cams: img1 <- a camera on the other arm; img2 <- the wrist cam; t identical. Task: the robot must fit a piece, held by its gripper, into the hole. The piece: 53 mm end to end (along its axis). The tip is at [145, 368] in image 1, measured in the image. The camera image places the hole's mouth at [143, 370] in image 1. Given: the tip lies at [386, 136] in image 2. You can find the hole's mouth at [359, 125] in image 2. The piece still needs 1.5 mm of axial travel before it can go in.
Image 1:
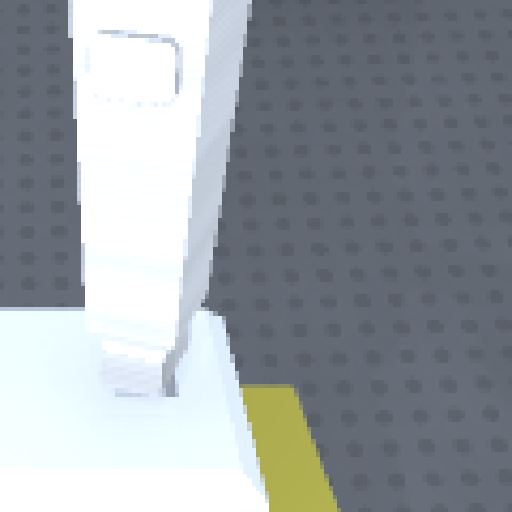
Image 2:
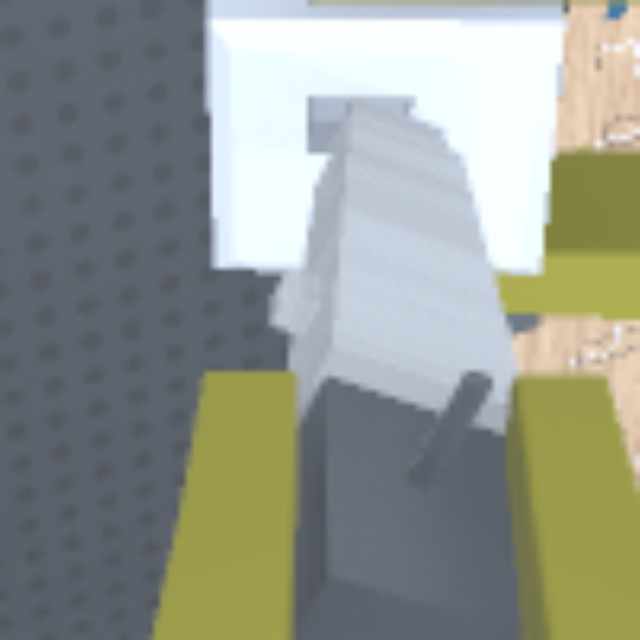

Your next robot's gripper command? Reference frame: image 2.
Turn the piece 22° counterclockwise, as seen from its tail end. Shift the piece 2.0 mm left. Then slide it straight in.
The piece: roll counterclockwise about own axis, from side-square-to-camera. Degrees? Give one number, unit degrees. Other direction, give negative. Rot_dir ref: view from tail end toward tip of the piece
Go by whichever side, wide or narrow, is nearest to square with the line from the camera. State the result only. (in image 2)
-26
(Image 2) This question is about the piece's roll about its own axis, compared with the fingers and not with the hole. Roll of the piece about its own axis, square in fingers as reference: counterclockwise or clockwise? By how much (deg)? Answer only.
Clockwise, 22°
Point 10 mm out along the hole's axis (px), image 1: [149, 258]
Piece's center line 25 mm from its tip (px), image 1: [162, 51]
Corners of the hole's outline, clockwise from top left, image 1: [110, 345], [169, 345], [178, 397], [114, 397]
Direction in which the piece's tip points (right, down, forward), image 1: [0.00, 0.84, 0.55]
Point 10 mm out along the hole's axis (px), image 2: [360, 193]
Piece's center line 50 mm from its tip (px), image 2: [405, 596]
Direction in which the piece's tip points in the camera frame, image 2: [0.01, -0.60, 0.80]
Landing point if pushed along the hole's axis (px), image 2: [386, 126]
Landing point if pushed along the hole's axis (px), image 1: [144, 384]
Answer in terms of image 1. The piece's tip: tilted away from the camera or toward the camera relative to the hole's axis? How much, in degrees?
0°
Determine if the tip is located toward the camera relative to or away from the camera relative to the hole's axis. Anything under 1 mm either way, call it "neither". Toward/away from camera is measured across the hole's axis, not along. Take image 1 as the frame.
Toward
